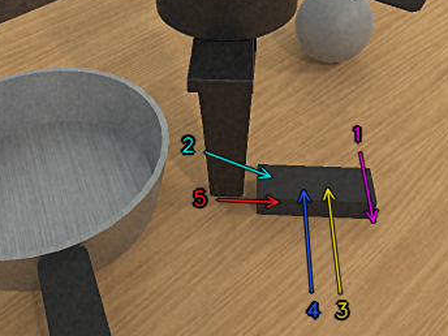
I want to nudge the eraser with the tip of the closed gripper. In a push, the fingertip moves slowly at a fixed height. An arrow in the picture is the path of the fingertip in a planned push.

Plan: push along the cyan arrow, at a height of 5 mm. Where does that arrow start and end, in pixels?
From [205, 152] to [270, 176]

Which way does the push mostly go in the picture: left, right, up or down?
right

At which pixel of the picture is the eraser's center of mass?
[313, 191]

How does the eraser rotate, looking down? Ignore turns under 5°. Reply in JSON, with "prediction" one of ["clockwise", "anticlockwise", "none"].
{"prediction": "none"}
